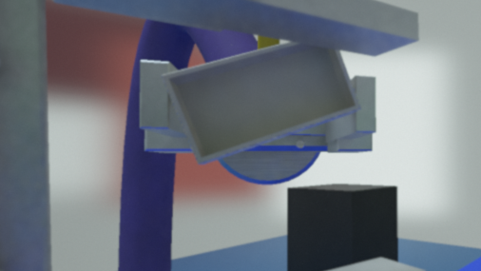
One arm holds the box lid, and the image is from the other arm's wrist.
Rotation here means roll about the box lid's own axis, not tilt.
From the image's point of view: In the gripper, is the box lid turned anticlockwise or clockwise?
Anticlockwise

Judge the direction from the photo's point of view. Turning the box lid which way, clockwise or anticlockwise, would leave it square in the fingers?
Clockwise

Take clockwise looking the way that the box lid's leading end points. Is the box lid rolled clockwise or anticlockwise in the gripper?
Clockwise
